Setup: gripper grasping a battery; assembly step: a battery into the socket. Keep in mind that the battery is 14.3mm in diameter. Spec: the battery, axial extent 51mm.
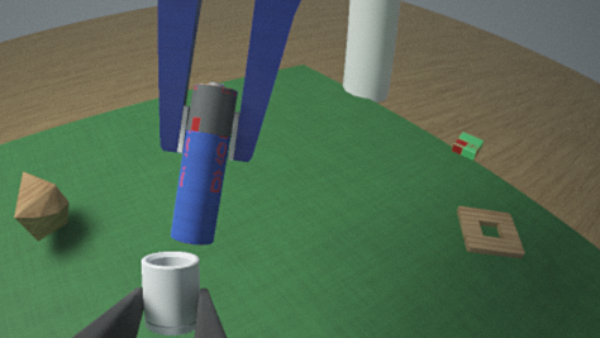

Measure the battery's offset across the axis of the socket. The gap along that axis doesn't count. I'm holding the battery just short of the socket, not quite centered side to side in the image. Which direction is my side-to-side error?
Rightward.

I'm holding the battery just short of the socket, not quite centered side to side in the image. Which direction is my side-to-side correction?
Leftward.

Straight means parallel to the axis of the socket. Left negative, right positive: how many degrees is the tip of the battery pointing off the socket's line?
-9°

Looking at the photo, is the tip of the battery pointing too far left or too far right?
It's pointing too far left.

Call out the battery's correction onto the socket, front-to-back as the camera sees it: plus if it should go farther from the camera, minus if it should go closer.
+7.2 mm
